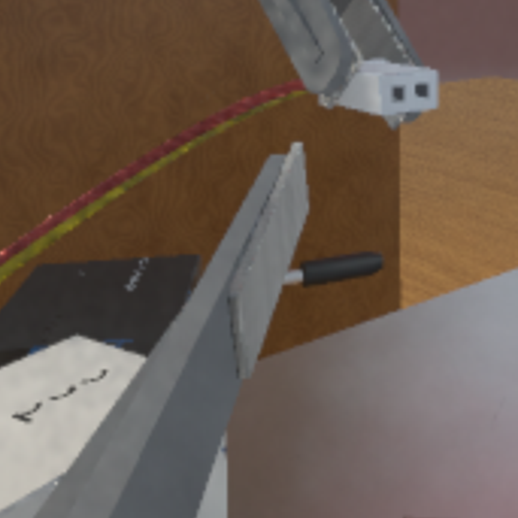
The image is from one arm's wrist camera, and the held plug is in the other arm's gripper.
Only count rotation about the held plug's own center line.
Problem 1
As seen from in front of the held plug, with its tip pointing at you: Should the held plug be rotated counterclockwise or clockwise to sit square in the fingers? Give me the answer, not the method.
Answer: Clockwise
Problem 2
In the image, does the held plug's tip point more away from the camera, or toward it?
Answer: Toward
